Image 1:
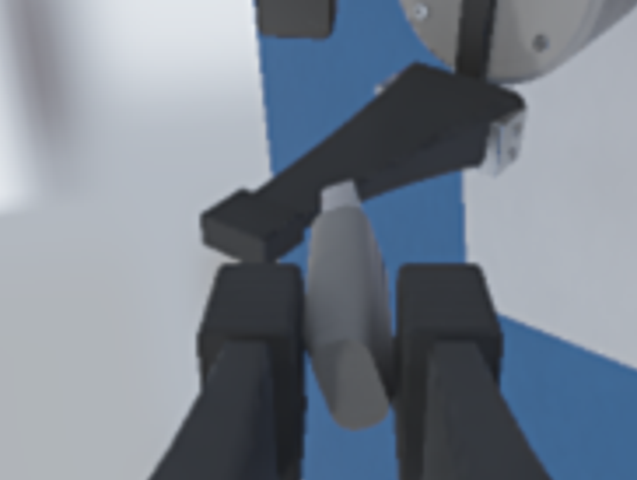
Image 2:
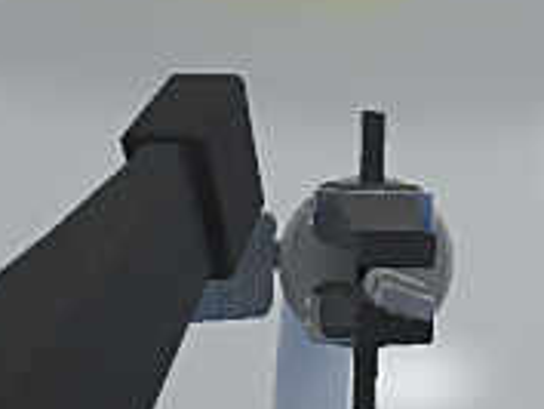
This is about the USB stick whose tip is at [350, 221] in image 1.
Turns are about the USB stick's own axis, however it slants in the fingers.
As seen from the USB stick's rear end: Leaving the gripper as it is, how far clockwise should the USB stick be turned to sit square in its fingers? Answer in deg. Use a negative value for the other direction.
19

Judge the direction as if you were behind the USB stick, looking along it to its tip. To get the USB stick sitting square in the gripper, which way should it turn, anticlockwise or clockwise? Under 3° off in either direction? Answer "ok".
Clockwise
